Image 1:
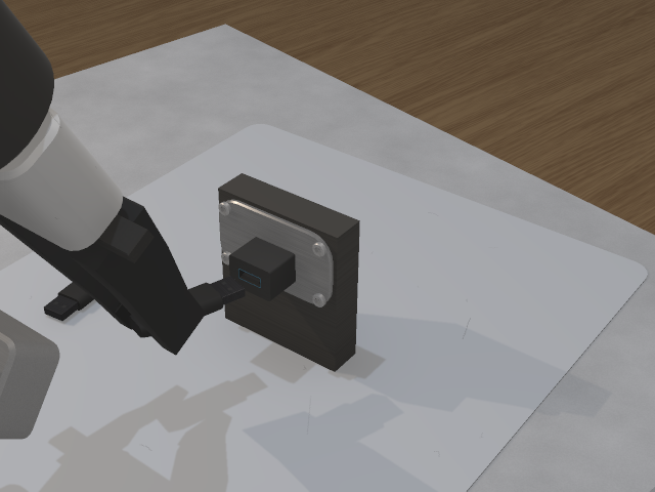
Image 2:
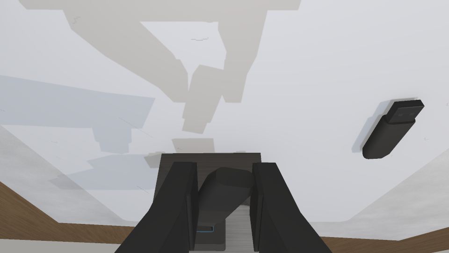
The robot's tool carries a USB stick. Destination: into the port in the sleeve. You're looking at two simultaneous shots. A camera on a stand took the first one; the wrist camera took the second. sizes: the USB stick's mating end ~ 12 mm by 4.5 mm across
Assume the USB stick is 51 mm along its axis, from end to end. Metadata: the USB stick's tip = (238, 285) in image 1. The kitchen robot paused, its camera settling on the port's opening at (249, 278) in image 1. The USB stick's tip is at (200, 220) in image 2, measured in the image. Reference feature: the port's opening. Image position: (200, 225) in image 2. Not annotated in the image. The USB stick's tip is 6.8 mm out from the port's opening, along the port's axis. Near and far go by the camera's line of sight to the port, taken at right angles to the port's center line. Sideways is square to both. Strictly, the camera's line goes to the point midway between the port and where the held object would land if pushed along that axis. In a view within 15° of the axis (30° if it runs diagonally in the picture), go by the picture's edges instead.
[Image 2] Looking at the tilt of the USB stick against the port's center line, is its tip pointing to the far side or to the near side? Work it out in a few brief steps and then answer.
Tip at (200, 220)
50 mm back along its center line: (234, 178)
If it were straight, that would be at (183, 175)
The difference has a component of 20.8 px to the near side
At about 3.04 px/mm, that's 20.8 / 3.04 = 6.8 mm
Its back end leans asin(6.8 / 50) = 8° that way, so its tip points to the far side
Answer: Far side
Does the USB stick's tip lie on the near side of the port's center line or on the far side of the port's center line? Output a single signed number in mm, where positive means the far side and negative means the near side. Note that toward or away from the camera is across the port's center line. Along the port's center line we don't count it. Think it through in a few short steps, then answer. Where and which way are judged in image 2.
Image 2: tip at (200, 220), port at (200, 225)
Image 1: tip at (238, 285), port at (249, 278)
Let g be the gap along the axis, d the offset away from image 2's camera, and s the offset to the right in image 2
s ≈ 1.1 mm
In image 2 it looks 1.9 mm out along the axis: 0.26 g + 0.96 d - 0.02 s = 1.9
In image 1 it looks 6.0 mm out along the axis: 0.79 g + 0.23 d + 0.56 s = 6.0
Solving: g = 6.8 mm, d = 0.2 mm
Answer: 0.2
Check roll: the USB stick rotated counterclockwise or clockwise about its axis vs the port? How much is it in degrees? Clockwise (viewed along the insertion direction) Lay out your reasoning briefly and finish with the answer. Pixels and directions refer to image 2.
Across its tip, its midline runs from (188, 219) to (213, 221)
Matched to the port, that would run from (188, 219) to (213, 221)
So it's rolled about 0°
Answer: 0°
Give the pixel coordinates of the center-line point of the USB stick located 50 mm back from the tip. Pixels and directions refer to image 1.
(136, 326)
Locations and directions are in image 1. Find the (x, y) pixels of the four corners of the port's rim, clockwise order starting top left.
(238, 269), (260, 278), (260, 287), (239, 277)
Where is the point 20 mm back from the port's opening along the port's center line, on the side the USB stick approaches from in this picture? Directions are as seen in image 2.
(195, 213)
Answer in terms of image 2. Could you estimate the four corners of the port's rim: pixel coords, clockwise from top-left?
(188, 220), (213, 220), (212, 231), (187, 231)
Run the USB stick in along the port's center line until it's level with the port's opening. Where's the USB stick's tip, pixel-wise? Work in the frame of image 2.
(202, 224)
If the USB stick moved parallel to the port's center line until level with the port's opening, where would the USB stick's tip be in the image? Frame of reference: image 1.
(248, 278)
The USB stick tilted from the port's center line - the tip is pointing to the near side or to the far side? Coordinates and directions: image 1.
Near side
